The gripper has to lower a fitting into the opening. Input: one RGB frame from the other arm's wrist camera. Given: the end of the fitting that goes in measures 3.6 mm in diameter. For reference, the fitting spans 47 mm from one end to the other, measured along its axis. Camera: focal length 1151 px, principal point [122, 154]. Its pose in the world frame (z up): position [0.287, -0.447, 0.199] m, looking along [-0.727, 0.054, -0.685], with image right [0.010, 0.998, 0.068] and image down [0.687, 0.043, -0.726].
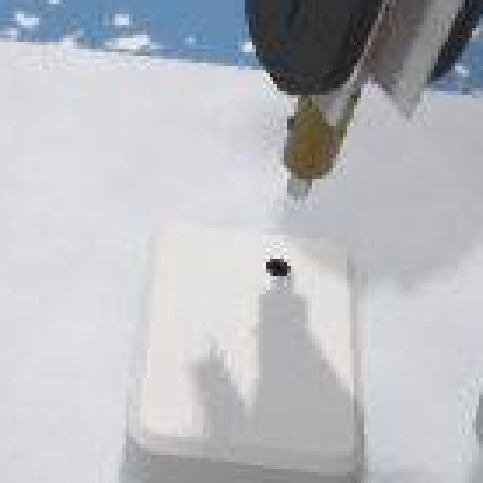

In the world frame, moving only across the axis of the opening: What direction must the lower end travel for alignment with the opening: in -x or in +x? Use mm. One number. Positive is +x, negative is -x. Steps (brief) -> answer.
Move right ≈ -0.1 mm, along [0.28, 0.96, 0.00]
Move away from the camera ≈ -4.4 mm, along [-0.96, 0.28, 0.00]
x: -0.1 × 0.28 + -4.4 × -0.96 = 4.2 mm
So: 4.2

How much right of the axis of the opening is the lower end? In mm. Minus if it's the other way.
0.1

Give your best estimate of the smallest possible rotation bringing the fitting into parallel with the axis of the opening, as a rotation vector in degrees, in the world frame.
[-2, -16, 0]

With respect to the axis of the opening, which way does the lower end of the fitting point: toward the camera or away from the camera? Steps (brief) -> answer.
Lower end at [297, 189]
20 mm back along its center line: [320, 121]
If it were straight, that would be at [320, 93]
The difference has a component of 23.7 px toward the camera
At about 4.4 px/mm, that's 23.7 / 4.4 = 5.4 mm
Its upper end leans asin(5.4 / 20) = 16° that way, so its lower end points away from the camera
So: Away

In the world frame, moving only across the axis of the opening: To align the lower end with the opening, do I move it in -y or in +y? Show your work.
Move right ≈ -0.1 mm, along [0.28, 0.96, 0.00]
Move away from the camera ≈ -4.4 mm, along [-0.96, 0.28, 0.00]
y: -0.1 × 0.96 + -4.4 × 0.28 = -1.3 mm
So: -y

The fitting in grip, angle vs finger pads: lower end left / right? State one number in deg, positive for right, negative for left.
14

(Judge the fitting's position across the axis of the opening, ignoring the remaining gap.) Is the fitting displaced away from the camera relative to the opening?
Yes

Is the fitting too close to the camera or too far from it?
Too far
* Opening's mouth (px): [277, 267]
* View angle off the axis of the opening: 43°
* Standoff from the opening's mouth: 13.9 mm
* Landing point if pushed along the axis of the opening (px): [282, 248]
